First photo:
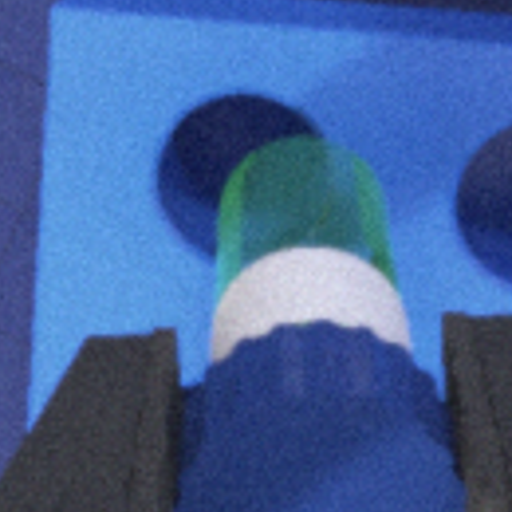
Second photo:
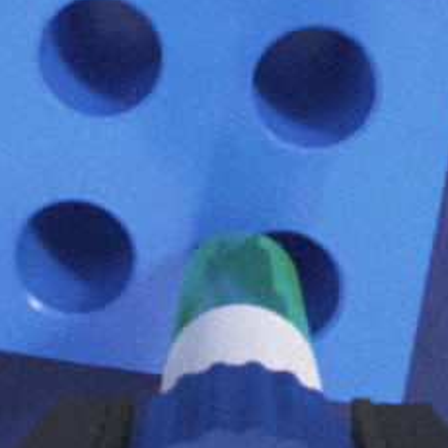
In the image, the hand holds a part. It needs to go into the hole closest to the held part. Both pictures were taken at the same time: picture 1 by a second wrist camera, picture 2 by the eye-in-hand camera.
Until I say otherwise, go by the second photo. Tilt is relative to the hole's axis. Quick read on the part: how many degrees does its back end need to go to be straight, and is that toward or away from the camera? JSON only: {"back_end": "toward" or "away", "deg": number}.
{"back_end": "away", "deg": 9}
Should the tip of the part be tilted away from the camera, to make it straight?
No
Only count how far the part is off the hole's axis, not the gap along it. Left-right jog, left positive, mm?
-6.5 mm
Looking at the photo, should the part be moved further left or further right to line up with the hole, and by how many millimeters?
Further right, 6.5 mm
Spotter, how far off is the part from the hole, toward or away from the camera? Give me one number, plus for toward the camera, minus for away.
+3.6 mm
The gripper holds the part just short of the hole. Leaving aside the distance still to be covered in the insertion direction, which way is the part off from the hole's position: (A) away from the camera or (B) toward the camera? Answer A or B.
B
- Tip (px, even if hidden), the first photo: (302, 212)
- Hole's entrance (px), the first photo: (242, 180)
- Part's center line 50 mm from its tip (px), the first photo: (314, 417)
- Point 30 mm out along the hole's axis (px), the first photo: (233, 239)
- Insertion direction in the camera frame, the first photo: [0.07, -0.25, 0.97]
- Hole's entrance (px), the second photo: (280, 291)
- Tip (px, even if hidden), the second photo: (240, 287)
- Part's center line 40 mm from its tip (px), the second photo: (241, 407)
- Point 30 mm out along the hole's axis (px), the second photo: (293, 403)
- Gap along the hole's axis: 4.9 mm
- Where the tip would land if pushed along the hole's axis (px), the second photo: (239, 272)
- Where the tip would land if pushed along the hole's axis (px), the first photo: (302, 203)
